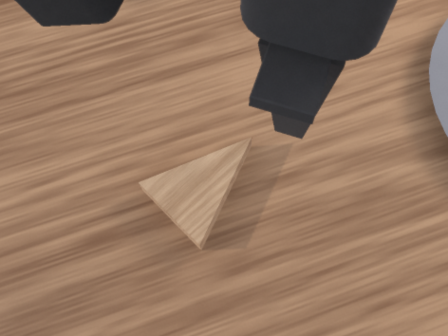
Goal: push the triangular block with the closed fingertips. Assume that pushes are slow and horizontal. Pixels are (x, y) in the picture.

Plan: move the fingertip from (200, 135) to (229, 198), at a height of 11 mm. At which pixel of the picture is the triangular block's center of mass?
(198, 190)

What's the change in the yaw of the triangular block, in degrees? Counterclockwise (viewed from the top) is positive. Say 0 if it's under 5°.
-53
